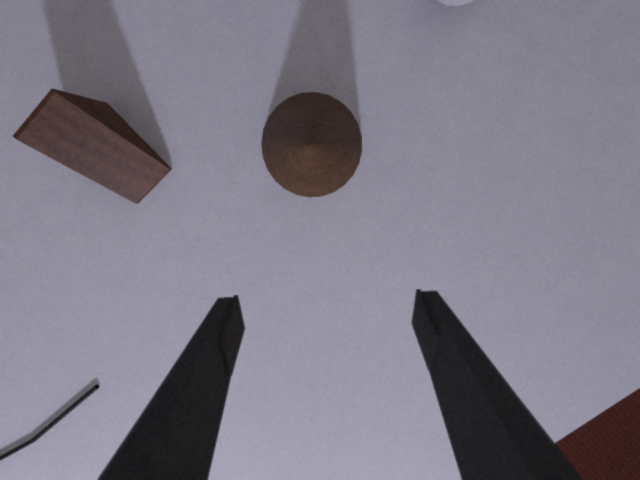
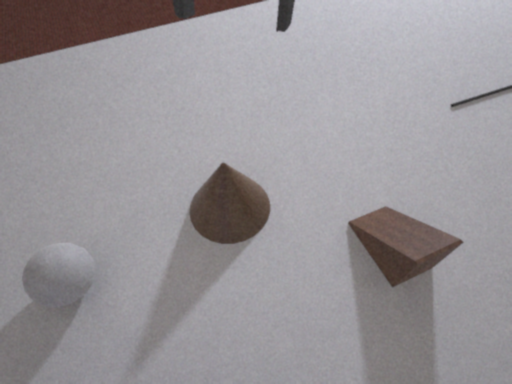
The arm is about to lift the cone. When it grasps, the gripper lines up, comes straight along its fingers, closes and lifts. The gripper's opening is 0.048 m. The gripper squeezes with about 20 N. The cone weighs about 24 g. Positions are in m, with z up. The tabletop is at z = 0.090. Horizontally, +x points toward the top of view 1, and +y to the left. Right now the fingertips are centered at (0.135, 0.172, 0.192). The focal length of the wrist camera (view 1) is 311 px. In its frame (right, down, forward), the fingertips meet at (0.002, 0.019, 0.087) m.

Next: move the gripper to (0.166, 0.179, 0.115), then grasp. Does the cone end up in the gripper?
No.

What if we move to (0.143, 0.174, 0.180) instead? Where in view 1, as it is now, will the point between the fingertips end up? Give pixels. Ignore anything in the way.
(319, 266)

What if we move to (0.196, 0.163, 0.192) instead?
(368, 66)

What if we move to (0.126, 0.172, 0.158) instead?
(325, 288)

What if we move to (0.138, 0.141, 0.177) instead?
(423, 277)
